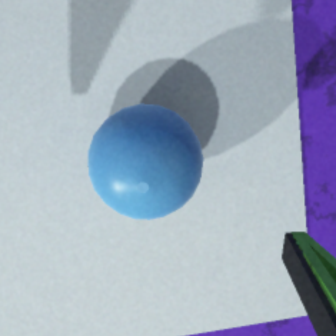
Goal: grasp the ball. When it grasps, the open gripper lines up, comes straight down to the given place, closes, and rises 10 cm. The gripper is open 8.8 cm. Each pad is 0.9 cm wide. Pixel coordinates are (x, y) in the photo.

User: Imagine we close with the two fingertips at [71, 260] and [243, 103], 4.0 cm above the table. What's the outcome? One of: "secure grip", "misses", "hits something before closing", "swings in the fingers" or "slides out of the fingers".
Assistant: slides out of the fingers
